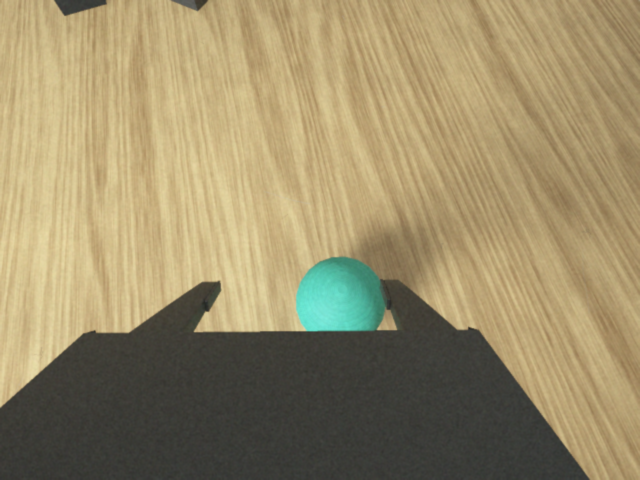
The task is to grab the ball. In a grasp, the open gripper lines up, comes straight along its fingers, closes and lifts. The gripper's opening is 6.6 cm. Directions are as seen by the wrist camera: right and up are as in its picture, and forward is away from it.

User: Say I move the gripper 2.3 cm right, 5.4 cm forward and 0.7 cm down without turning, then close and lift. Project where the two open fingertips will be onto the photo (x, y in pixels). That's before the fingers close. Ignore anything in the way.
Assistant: (288, 287) and (407, 285)

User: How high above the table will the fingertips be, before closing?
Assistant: 2.8 cm

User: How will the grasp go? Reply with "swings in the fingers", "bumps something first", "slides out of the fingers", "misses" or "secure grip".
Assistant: secure grip

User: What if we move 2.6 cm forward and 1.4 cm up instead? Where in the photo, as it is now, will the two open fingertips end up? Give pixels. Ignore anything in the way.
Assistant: (234, 249) and (371, 248)

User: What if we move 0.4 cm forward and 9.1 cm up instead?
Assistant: (223, 71) and (378, 69)

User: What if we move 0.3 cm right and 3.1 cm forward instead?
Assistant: (242, 278) and (375, 276)

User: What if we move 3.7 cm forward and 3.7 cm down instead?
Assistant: (239, 349) and (368, 348)
